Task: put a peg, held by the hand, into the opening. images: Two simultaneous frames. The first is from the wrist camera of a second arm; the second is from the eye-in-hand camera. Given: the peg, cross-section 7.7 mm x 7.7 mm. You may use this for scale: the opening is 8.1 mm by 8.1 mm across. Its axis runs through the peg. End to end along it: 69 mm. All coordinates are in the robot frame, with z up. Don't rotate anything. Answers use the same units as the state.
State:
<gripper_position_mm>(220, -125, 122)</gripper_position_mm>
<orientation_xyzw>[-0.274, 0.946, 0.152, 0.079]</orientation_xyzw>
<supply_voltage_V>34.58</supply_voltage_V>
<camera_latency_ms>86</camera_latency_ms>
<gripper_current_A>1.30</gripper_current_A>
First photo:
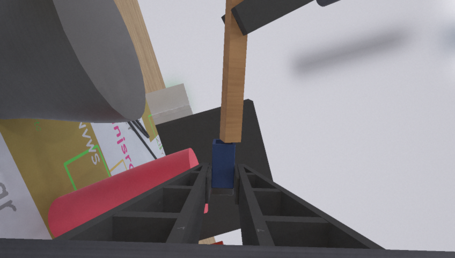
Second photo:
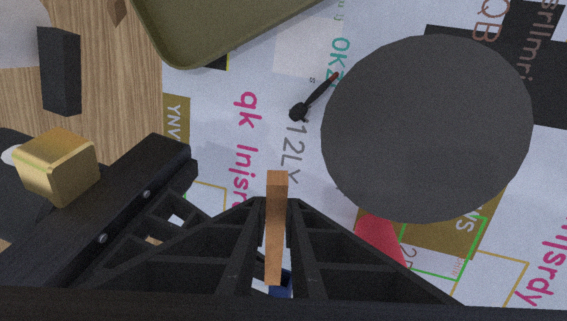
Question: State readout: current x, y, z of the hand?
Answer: (220, -125, 122)
